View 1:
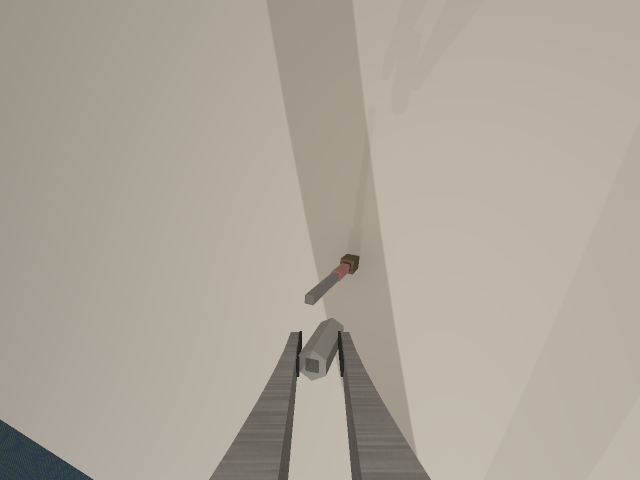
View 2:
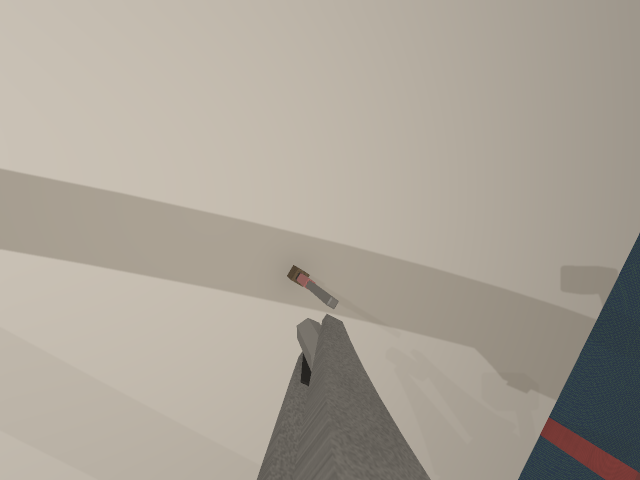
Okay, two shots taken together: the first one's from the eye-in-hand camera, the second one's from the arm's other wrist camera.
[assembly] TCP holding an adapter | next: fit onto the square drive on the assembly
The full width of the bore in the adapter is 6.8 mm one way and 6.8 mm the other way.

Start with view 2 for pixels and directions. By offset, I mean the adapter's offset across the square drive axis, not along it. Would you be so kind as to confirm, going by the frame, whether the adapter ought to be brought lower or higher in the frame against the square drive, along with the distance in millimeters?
Higher, 12 mm

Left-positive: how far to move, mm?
-19 mm

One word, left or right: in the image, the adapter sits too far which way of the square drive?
left

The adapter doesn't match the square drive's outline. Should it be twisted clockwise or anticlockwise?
clockwise
